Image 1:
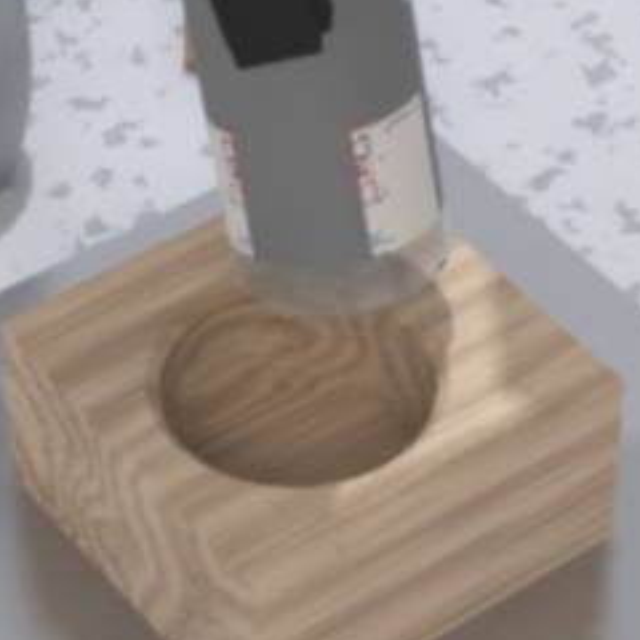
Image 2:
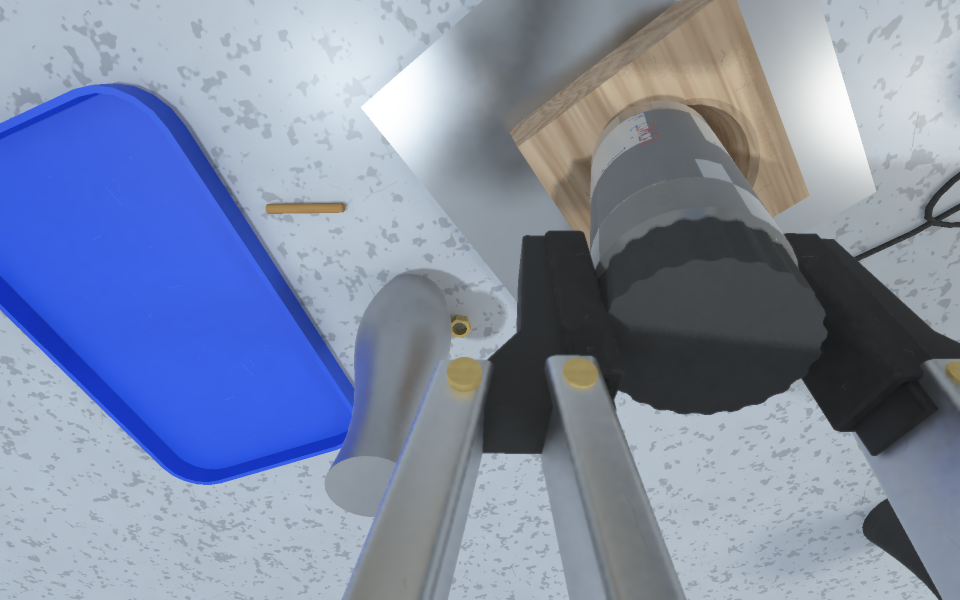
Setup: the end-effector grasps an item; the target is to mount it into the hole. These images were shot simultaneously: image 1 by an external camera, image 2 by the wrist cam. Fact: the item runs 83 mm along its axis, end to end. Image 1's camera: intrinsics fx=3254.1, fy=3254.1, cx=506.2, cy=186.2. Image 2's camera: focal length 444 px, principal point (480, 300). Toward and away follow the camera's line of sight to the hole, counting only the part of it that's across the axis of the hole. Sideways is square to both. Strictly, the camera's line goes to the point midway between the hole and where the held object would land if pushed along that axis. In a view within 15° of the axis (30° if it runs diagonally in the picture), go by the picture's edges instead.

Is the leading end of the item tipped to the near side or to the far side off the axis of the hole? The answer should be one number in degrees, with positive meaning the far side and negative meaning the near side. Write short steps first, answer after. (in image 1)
Leading end at (345, 269)
30 mm back along its center line: (315, 103)
If it were straight, that would be at (346, 125)
The difference has a component of 27.4 px to the far side
At about 4.2 px/mm, that's 27.4 / 4.2 = 6.5 mm
Its tail end leans asin(6.5 / 30) = 13° that way, so its leading end points to the near side
Answer: -13
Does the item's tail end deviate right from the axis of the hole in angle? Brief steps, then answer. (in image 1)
Leading end at (345, 269)
30 mm back along its center line: (315, 103)
If it were straight, that would be at (346, 125)
The difference has a component of 29.9 px left
At about 6.53 px/mm, that's 29.9 / 6.53 = 4.6 mm
Its tail end leans asin(4.6 / 30) = 9° that way, so its leading end points right
Answer: no
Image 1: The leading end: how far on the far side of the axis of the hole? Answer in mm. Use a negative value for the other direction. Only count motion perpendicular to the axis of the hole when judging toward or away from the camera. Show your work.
Image 1: leading end at (345, 269), hole at (298, 376)
Image 2: leading end at (649, 159), hole at (684, 178)
Let g be the gap along the axis, d the offset away from image 1's camera, and s the offset to the right in image 1
s ≈ 7.6 mm
In image 1 it looks 16.9 mm out along the axis: 0.71 g + 0.7 d - 0.01 s = 16.9
In image 2 it looks -11.4 mm out along the axis: 0.47 g - 0.79 d - 0.39 s = -11.4
Solving: g = 8.4 mm, d = 15.7 mm
Answer: 15.7
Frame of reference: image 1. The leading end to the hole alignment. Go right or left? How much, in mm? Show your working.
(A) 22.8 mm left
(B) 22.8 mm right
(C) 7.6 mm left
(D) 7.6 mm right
Leading end at (345, 269), hole at (298, 376)
Gap along the axis ≈ 8.3 mm
Pushed straight in, it lands at (345, 307)
Its miss has a component of 48.0 px right
Scale that way ≈ 6.32 px/mm
Offset = 48.0 / 6.32 = 7.6 mm
Answer: C
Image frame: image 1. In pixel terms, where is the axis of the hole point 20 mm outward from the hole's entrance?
(297, 283)
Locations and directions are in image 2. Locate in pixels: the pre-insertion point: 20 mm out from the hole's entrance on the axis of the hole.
(713, 194)
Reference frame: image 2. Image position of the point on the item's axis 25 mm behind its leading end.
(659, 194)
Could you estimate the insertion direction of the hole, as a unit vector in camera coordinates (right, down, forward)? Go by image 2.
[-0.02, -0.48, 0.88]
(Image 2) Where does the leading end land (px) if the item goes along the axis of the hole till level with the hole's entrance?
(640, 154)
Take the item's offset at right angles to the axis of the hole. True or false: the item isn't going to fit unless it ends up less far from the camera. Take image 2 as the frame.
False
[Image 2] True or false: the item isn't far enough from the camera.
True
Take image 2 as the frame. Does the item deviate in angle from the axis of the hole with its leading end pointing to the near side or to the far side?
far side
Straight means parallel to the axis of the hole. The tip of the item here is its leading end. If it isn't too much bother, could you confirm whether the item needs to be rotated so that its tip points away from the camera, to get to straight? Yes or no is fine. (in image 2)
No
